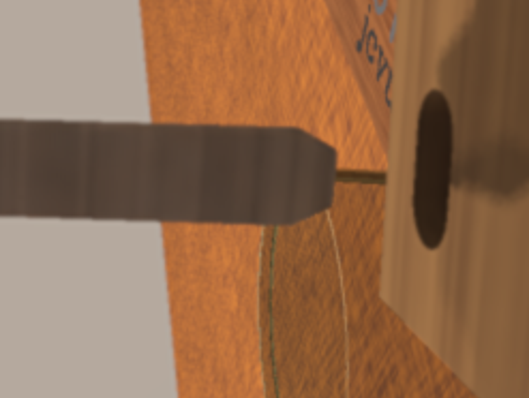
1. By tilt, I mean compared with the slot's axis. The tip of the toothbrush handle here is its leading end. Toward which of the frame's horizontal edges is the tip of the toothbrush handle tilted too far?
Toward the bottom edge
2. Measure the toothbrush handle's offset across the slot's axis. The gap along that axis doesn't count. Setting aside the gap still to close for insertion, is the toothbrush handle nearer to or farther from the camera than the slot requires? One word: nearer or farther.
nearer
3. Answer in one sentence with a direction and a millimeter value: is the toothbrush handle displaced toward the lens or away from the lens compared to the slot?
It is displaced 5.2 mm toward the lens.
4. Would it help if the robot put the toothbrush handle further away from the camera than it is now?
Yes
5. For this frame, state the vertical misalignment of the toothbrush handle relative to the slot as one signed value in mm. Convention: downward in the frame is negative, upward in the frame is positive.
-0.8 mm
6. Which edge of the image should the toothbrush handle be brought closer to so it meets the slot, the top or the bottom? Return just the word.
top
